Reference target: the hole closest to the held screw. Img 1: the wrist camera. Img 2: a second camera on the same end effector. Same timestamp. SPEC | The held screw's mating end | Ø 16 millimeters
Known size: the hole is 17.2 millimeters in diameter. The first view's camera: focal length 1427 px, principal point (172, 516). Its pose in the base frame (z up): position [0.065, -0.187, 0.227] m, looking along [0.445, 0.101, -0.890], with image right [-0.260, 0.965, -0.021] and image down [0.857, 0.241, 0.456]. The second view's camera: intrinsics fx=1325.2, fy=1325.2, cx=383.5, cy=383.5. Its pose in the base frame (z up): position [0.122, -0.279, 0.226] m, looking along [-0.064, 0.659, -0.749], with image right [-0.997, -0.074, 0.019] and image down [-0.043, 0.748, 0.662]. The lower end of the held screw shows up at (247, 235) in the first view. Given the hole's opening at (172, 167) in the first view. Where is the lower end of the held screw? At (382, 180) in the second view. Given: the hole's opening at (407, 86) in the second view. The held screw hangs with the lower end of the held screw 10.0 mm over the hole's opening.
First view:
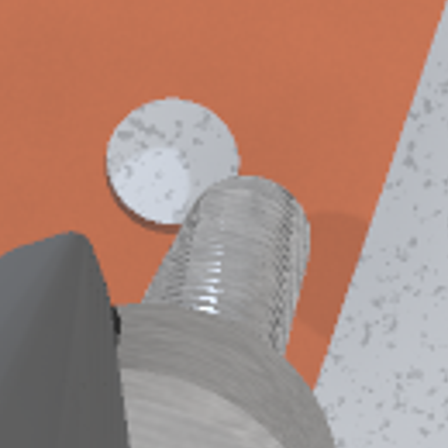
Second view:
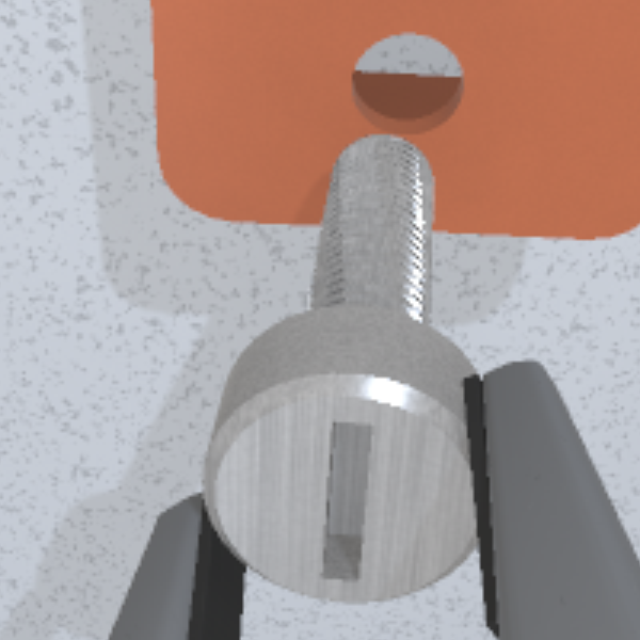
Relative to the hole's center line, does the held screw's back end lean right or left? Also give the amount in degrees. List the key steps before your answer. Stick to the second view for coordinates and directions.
Tip at (382, 180)
50 mm back along its center line: (362, 357)
If it were straight, that would be at (390, 400)
The difference has a component of 24.2 px left
At about 8.17 px/mm, that's 24.2 / 8.17 = 3.0 mm
Its back end leans asin(3.0 / 50) = 3° that way, so its tip points right
Answer: Left, 3 degrees
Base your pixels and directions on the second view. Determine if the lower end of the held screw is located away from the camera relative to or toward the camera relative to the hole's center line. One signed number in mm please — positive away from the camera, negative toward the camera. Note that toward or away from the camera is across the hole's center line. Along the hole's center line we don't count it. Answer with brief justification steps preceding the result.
The second view: tip at (382, 180), hole at (407, 86)
The first view: tip at (247, 235), hole at (172, 167)
Let g be the gap along the axis, d the offset away from the second view's camera, and s the offset to the right in the second view
s ≈ -4.5 mm
In the second view it looks 13.7 mm out along the axis: 0.48 g + 0.88 d + 0.02 s = 13.7
In the first view it looks 10.0 mm across the axis (right is positive): 1.0 d + 0.05 s = 10.0
Solving: g = 10.0 mm, d = 10.2 mm
Answer: 10.2
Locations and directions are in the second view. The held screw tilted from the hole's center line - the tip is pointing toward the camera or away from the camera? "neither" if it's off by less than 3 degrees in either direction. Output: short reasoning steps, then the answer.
Tip at (382, 180)
50 mm back along its center line: (362, 357)
If it were straight, that would be at (390, 400)
The difference has a component of 41.8 px toward the camera
At about 6.14 px/mm, that's 41.8 / 6.14 = 6.8 mm
Its back end leans asin(6.8 / 50) = 8° that way, so its tip points away from the camera
Answer: Away
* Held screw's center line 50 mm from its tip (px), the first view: (183, 405)
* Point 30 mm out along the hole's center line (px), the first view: (166, 233)
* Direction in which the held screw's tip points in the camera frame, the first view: [0.16, -0.49, 0.86]
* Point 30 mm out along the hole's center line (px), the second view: (414, 195)
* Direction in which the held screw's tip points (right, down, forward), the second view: [0.05, -0.56, 0.83]
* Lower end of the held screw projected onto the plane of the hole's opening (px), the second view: (381, 145)
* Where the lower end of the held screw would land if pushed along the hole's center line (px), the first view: (245, 214)
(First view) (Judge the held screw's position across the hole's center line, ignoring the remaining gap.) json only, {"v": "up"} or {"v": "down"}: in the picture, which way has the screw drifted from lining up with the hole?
{"v": "down"}
